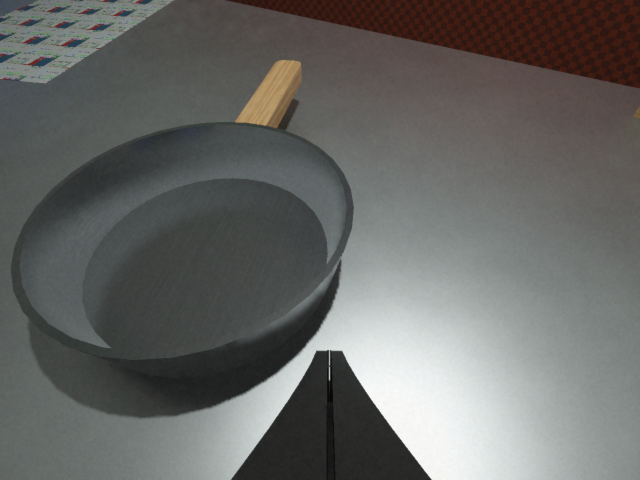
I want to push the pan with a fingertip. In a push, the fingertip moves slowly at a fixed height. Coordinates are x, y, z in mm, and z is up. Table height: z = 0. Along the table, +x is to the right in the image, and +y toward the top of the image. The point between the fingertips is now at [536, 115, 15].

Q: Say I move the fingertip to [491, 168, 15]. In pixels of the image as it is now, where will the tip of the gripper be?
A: [239, 267]

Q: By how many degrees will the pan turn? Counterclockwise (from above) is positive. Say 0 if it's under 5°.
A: 0
